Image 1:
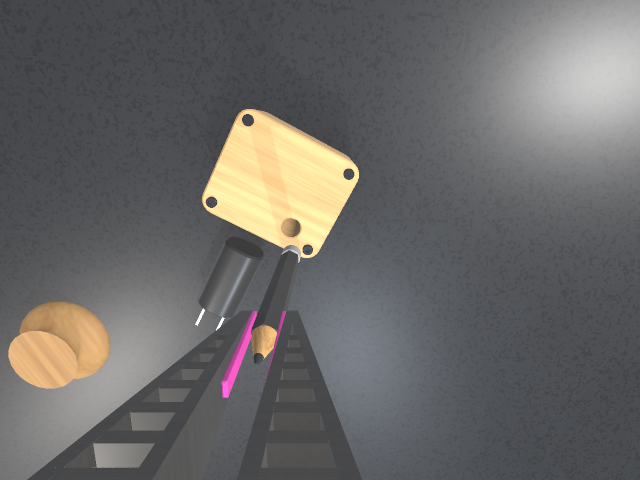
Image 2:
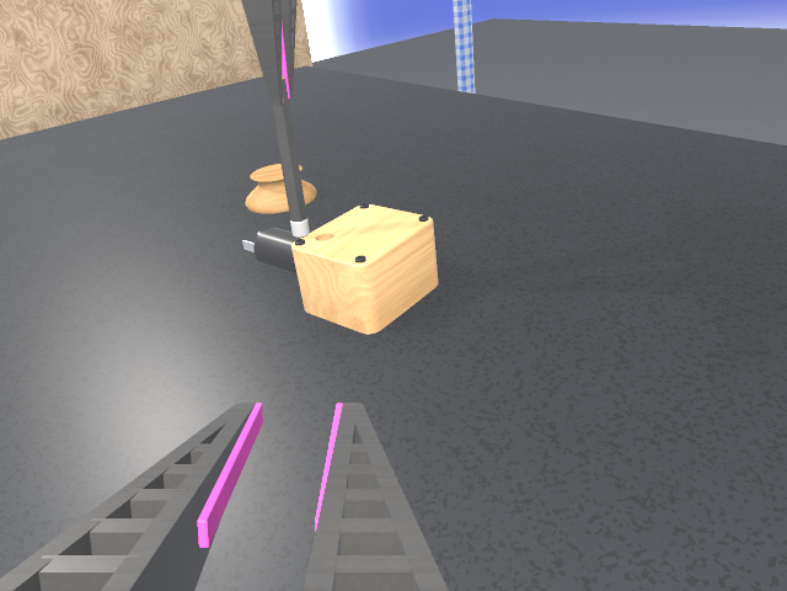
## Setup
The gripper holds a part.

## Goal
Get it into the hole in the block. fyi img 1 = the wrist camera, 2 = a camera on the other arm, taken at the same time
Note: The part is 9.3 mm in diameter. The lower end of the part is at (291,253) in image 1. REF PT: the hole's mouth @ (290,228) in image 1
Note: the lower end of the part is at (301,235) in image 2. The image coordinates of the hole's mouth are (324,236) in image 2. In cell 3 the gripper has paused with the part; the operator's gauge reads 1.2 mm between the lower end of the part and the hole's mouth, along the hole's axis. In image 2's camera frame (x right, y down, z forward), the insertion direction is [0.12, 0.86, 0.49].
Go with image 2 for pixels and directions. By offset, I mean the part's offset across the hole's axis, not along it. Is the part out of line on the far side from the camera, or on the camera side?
On the far side from the camera, 4.4 mm.
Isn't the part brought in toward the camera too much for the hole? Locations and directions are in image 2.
No
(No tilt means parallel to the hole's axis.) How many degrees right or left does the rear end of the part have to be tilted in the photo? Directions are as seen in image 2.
1.9° left.
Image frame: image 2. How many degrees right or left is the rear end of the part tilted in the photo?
1.9° right.
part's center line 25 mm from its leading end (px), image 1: (286,271)
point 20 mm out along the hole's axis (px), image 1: (287,240)
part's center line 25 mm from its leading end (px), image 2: (294,190)
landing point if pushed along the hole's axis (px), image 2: (301,236)
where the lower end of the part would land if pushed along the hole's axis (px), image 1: (292,252)
